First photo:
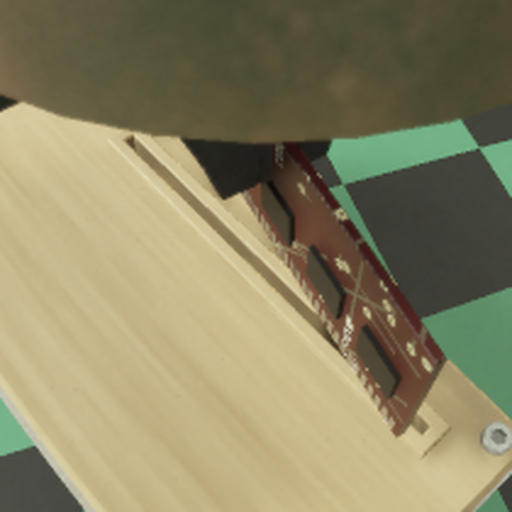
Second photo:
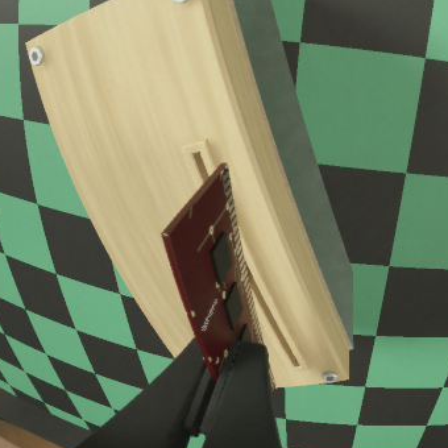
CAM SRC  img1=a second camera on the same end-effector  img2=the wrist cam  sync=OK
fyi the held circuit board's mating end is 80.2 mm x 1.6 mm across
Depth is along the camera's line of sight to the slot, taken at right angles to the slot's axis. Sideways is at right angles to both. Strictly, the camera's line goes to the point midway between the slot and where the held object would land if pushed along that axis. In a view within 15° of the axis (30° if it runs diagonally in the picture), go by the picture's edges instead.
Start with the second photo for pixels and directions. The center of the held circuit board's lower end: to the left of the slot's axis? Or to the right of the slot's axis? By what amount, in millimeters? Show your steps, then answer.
Leading end at (250, 298), slot at (250, 280)
Gap along the axis ≈ 8.5 mm
Pushed straight in, it lands at (256, 279)
Its miss has a component of 5.1 px to the right
Scale that way ≈ 3.48 px/mm
Offset = 5.1 / 3.48 = 1.5 mm
Final answer: 1.5 mm right
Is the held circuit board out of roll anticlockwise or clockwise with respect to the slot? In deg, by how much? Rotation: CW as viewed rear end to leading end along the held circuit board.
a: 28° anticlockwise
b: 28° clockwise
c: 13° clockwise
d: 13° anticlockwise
c
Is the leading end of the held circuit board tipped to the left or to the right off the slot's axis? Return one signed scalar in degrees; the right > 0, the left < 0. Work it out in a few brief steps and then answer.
Leading end at (250, 298)
10 mm back along its center line: (240, 323)
If it were straight, that would be at (242, 323)
The difference has a component of 1.9 px to the left
At about 4.0 px/mm, that's 1.9 / 4.0 = 0.5 mm
Its rear end leans asin(0.5 / 10) = 3° that way, so its leading end points to the right
Final answer: 3
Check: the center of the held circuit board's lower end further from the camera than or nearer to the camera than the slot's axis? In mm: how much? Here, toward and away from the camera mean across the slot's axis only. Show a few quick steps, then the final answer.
The second photo: leading end at (250, 298), slot at (250, 280)
The first photo: leading end at (272, 234), slot at (262, 267)
Let g be the gap along the axis, d the offset away from the second photo's camera, and s the offset to the right in the second photo
s ≈ 1.5 mm
In the second photo it looks 4.6 mm out along the axis: 0.66 g + 0.75 d - 0.01 s = 4.6
In the first photo it looks 5.7 mm out along the axis: 0.52 g - 0.84 d + 0.13 s = 5.7
Solving: g = 8.5 mm, d = -1.3 mm
Final answer: 1.3 mm nearer
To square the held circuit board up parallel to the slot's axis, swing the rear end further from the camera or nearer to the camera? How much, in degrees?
2° nearer
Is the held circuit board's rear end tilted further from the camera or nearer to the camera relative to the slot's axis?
further
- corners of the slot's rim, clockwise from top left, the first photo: (128, 143), (137, 138), (426, 420), (417, 429)
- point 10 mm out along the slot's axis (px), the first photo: (264, 236)
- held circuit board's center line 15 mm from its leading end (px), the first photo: (272, 183)
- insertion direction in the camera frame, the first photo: [-0.04, 0.49, 0.87]
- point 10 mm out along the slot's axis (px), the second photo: (243, 303)
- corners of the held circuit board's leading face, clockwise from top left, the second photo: (222, 169), (229, 169), (275, 381), (270, 380)
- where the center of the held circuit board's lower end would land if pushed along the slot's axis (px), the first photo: (269, 261)
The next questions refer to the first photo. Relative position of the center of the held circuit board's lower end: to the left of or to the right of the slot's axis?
right
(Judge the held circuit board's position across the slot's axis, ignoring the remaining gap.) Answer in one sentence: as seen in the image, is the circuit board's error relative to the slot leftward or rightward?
Its error is rightward.
